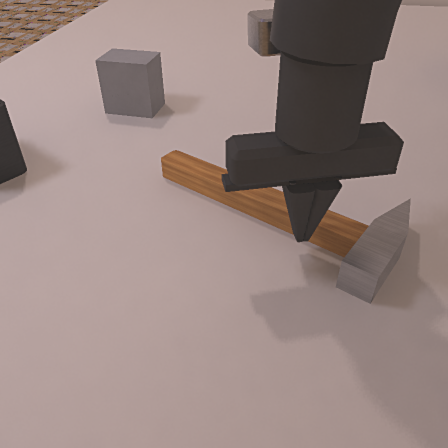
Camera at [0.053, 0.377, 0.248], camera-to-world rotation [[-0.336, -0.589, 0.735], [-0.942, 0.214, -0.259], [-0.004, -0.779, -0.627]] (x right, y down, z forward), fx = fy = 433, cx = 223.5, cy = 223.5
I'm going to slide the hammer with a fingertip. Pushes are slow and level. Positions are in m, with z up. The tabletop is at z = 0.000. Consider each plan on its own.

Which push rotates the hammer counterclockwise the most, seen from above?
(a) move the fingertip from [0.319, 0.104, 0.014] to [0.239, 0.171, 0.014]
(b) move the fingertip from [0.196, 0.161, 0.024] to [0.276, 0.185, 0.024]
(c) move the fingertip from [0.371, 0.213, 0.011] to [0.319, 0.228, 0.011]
(c)
